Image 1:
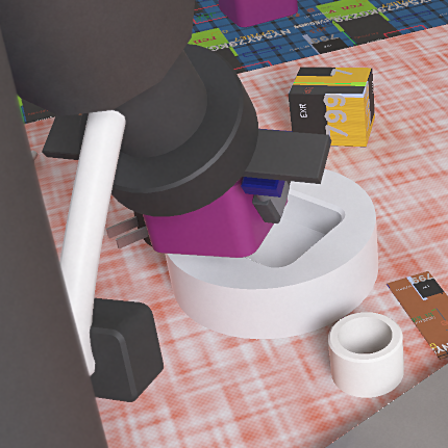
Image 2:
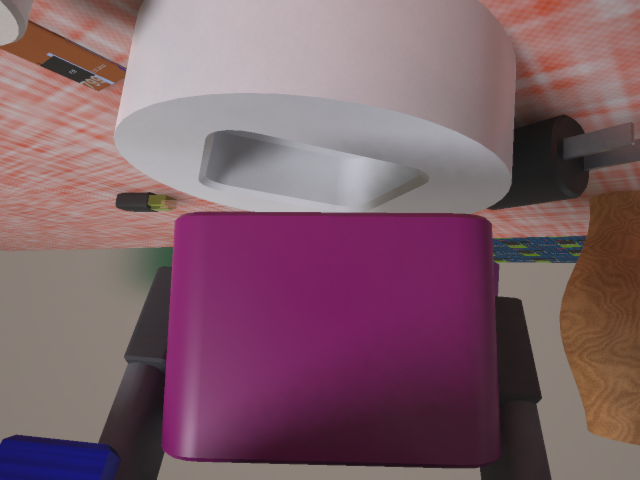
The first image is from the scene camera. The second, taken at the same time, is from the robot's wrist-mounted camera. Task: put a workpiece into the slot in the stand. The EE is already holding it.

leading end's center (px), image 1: [221, 224]
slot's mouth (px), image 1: [272, 223]
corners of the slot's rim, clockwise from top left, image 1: [197, 233], [265, 182], [348, 212], [280, 269]
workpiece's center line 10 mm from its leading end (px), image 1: [217, 206]
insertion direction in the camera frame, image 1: [0.10, 0.83, 0.56]
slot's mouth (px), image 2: [303, 181]
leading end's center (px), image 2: [332, 236]
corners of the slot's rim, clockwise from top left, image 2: [216, 127], [434, 175], [354, 213], [203, 186]
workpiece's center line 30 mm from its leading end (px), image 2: [330, 379]
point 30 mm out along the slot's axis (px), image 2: [291, 280]
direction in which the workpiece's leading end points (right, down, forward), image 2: [0.01, -0.99, 0.14]
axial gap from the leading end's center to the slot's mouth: 22 mm
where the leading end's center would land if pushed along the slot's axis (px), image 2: [342, 140]
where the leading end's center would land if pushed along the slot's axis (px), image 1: [227, 260]
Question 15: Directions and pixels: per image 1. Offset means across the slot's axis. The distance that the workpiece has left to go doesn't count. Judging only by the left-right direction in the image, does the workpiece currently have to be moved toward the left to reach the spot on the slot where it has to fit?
No
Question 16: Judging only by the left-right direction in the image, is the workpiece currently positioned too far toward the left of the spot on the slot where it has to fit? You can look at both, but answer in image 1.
Yes
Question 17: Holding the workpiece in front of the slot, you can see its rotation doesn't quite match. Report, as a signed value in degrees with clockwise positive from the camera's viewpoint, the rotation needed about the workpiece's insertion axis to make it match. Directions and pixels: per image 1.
+19 degrees
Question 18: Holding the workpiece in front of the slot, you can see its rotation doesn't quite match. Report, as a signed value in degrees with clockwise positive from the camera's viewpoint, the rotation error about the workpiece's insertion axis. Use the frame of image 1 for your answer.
-19 degrees
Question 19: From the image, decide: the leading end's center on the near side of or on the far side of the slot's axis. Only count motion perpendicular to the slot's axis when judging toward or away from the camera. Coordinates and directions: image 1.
near side
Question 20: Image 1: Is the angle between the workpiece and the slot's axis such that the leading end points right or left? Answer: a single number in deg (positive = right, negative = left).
4
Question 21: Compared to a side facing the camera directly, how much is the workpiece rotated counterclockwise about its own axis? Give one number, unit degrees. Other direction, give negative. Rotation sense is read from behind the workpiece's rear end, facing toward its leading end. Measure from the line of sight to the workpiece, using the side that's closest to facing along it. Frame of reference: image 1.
-31
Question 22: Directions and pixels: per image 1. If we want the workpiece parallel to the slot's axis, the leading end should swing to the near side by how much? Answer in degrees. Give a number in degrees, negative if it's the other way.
-4
